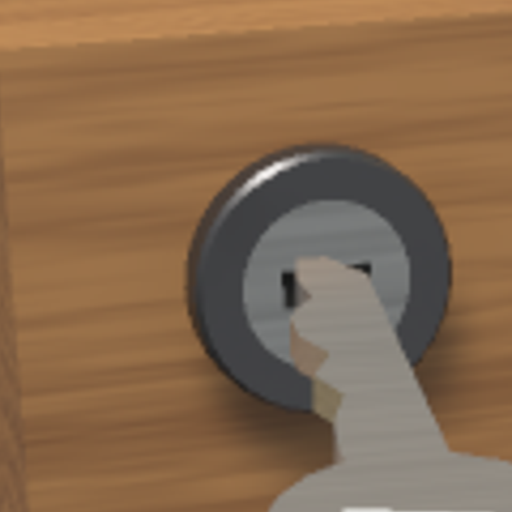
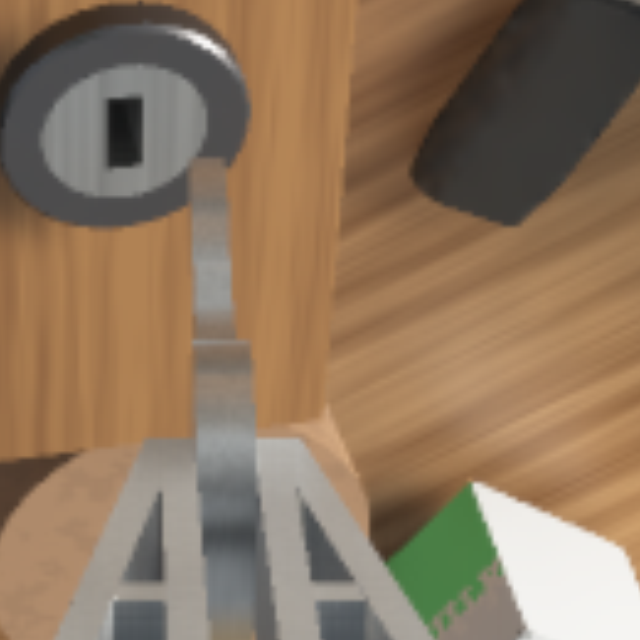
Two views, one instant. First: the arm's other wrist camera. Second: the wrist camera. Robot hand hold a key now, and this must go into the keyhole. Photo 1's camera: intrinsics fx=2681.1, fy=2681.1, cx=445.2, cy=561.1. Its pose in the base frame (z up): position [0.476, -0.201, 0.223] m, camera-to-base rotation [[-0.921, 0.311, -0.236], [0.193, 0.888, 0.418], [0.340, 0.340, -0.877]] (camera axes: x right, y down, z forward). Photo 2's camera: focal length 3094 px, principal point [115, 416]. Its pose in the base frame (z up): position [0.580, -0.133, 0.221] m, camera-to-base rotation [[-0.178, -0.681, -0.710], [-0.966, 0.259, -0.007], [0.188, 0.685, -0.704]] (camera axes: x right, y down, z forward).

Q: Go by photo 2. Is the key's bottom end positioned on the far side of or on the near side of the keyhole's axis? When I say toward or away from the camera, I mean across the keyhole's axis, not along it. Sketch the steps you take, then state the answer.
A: Photo 2: tip at [206, 168], keyhole at [124, 132]
Photo 1: tip at [311, 274], keyhole at [327, 285]
Let g be the gap along the axis, d the offset away from photo 2's camera, and s the offset to the right in photo 2
s ≈ 4.8 mm
In photo 2 it looks 4.1 mm out along the axis: 0.65 g + 0.76 d - 0.01 s = 4.1
In photo 1 it looks 0.1 mm across the axis (down is positive): -0.85 d - 0.53 s = 0.1
Solving: g = 10.0 mm, d = -3.1 mm
Answer: near side
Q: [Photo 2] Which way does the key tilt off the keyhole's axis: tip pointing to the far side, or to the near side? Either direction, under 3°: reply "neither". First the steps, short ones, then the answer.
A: Tip at [206, 168]
30 mm back along its center line: [217, 431]
If it were straight, that would be at [305, 467]
The difference has a component of 52.5 px to the near side
At about 10.96 px/mm, that's 52.5 / 10.96 = 4.8 mm
Its rear end leans asin(4.8 / 30) = 9° that way, so its tip points to the far side
Answer: far side
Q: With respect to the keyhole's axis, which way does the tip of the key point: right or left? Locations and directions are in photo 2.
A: right
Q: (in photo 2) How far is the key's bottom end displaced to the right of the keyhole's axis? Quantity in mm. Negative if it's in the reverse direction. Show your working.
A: Tip at [206, 168], keyhole at [124, 132]
Gap along the axis ≈ 10.1 mm
Pushed straight in, it lands at [177, 81]
Its miss has a component of 65.7 px right
Scale that way ≈ 13.78 px/mm
Offset = 65.7 / 13.78 = 4.8 mm
Answer: 4.8
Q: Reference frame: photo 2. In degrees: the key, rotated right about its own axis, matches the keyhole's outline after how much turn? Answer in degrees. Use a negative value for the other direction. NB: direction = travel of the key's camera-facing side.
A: 0
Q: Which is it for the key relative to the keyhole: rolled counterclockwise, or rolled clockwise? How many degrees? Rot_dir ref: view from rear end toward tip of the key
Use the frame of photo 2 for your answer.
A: 0°
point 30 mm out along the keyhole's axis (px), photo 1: [476, 409]
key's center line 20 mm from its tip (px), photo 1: [372, 419]
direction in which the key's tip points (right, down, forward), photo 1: [-0.23, -0.52, 0.82]
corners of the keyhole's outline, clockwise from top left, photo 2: [106, 98], [143, 94], [142, 164], [105, 169]
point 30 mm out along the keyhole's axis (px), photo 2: [211, 413]
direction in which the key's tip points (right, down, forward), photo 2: [0.00, -0.61, 0.79]
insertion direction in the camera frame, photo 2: [-0.19, -0.68, 0.70]
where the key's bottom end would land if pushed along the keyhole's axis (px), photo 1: [268, 238]
